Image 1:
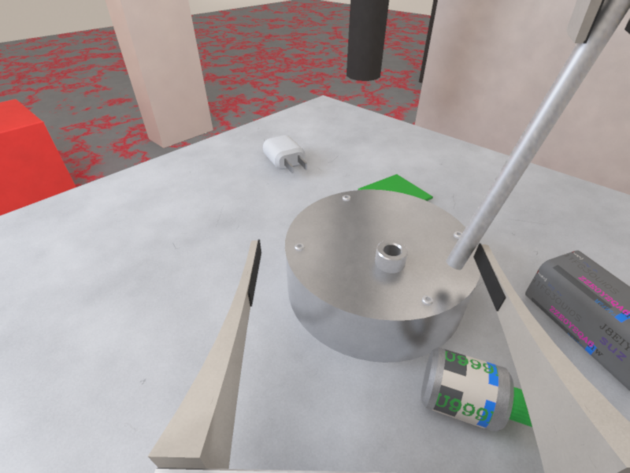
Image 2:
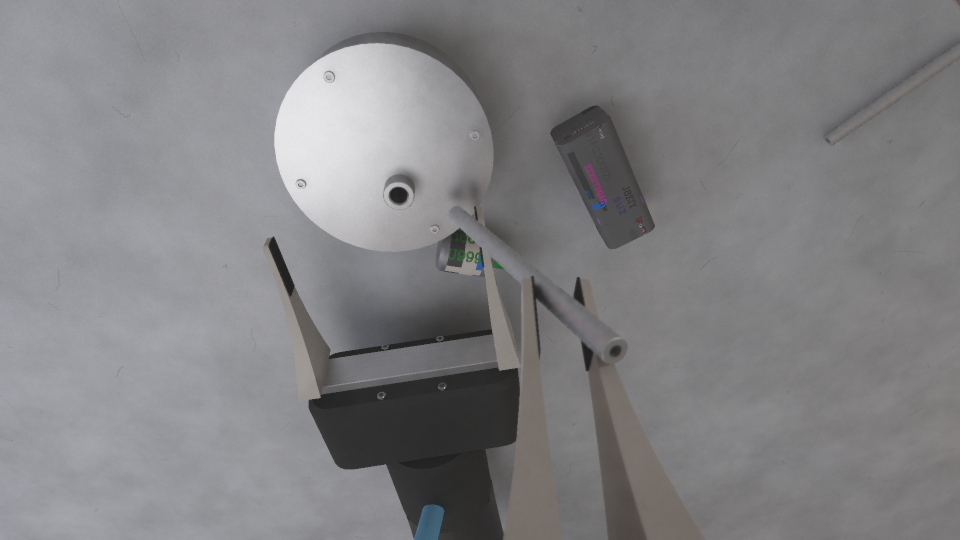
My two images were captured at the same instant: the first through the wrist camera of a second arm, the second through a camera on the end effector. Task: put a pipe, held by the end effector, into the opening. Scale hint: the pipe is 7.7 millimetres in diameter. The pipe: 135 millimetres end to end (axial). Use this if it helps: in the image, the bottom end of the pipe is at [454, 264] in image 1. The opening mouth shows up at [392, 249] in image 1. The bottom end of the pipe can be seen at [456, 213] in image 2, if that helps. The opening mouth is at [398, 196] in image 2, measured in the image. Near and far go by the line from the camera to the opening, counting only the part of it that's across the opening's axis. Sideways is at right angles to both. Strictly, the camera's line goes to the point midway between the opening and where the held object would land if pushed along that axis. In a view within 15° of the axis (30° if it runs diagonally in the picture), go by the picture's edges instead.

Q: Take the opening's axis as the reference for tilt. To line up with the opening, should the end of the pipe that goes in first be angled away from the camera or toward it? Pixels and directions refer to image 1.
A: away

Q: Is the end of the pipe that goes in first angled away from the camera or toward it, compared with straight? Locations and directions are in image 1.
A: toward

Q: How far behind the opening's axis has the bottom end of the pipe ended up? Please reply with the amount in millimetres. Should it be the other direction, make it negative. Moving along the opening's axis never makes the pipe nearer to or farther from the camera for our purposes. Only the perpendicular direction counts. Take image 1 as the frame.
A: -2

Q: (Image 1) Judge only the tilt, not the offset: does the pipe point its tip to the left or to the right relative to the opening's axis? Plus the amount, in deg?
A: 12° left

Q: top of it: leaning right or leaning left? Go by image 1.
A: right
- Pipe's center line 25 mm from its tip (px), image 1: [482, 218]
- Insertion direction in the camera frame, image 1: [0.00, 0.76, 0.65]
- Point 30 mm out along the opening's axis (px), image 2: [395, 225]
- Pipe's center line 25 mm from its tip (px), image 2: [473, 228]
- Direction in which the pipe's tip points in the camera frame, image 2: [-0.34, -0.36, 0.87]
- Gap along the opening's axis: 2 mm
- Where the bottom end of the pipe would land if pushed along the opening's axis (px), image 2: [455, 211]
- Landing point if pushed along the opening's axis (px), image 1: [452, 268]

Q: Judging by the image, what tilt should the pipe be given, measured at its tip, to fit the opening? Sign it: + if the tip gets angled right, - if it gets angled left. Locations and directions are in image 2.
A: 15°

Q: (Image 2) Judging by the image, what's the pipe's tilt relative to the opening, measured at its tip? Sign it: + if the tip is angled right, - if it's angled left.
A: -15°
